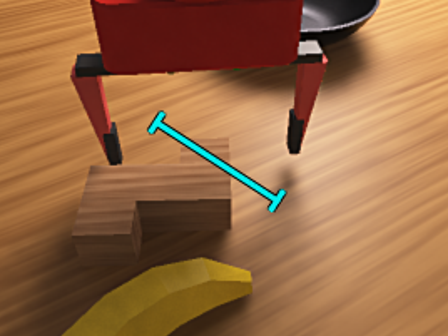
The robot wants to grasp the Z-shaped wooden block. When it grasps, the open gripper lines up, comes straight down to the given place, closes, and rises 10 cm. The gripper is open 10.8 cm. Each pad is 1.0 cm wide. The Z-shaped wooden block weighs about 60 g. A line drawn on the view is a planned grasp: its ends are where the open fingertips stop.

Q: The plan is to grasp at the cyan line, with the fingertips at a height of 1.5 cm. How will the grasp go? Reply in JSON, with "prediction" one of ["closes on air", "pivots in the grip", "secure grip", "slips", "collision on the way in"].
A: {"prediction": "slips"}
